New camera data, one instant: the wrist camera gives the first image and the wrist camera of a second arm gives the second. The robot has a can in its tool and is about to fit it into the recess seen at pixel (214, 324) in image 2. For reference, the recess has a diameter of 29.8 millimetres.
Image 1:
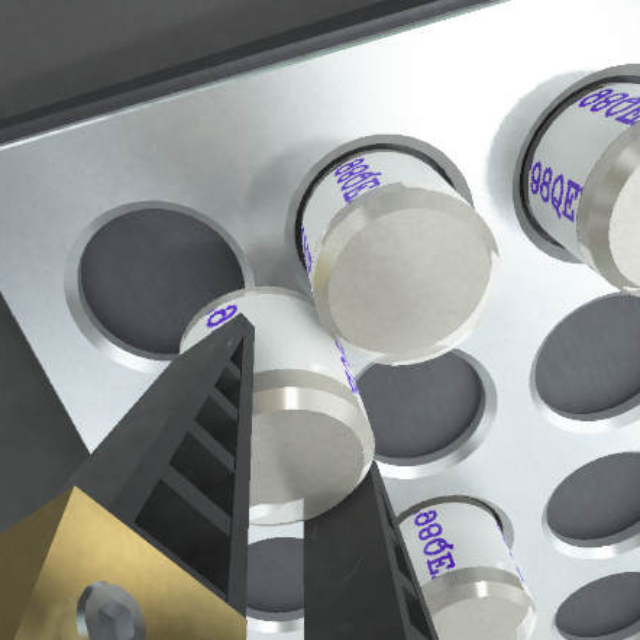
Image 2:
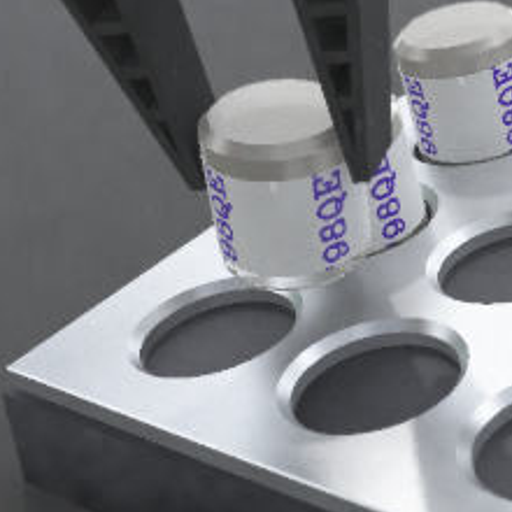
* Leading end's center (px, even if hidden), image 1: (259, 348)
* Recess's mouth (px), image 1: (161, 294)
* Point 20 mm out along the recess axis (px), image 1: (145, 347)
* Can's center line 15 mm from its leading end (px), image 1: (269, 405)
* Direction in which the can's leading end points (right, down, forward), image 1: [-0.17, -0.62, 0.77]
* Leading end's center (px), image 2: (297, 254)
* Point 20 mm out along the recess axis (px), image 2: (180, 231)
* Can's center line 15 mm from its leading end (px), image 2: (287, 183)
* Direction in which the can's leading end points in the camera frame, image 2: [0.03, 0.78, 0.63]
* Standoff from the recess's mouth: 8.7 mm
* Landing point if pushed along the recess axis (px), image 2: (310, 294)
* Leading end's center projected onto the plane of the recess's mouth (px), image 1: (258, 325)

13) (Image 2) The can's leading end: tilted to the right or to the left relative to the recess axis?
Left

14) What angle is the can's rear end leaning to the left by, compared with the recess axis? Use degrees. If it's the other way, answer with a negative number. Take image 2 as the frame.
-8

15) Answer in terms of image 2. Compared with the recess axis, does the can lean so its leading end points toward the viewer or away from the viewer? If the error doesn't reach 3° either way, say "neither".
Away

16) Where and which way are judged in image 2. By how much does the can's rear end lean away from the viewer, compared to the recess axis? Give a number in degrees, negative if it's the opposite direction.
-6
